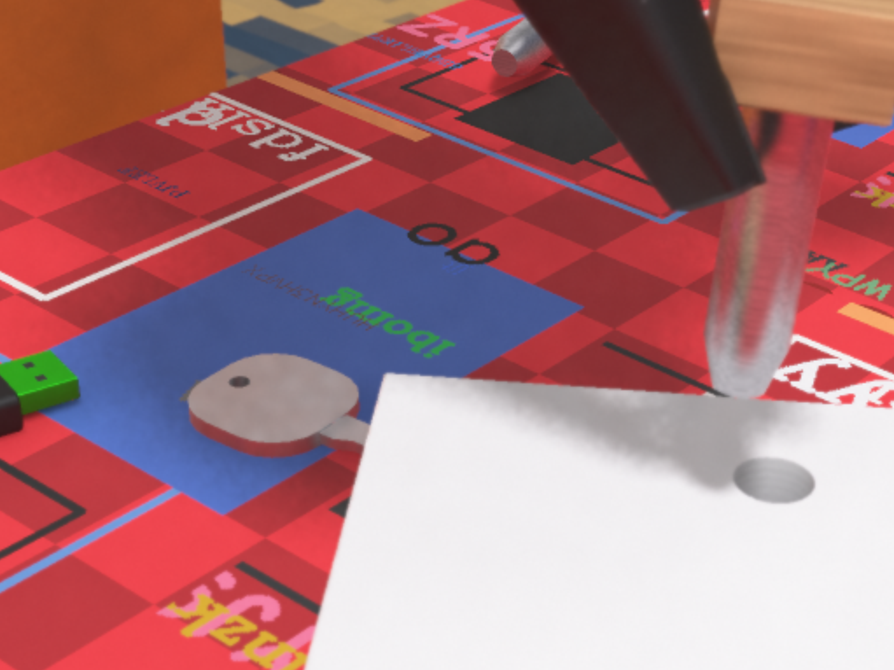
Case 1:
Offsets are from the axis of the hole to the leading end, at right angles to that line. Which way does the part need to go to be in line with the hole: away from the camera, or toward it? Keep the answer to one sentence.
It needs to go away from the camera.
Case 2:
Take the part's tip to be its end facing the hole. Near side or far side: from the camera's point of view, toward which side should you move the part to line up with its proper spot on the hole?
Far side
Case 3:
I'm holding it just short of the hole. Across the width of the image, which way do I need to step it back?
To the right.
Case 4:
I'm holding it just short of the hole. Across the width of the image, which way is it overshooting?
To the left.
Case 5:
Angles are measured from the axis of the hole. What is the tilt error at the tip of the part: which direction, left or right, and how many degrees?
Left, 4°
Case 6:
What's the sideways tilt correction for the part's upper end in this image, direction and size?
Left, 4°
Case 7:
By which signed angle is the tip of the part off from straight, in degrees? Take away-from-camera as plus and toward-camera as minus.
-6°
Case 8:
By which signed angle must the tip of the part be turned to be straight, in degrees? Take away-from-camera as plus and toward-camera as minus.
+6°
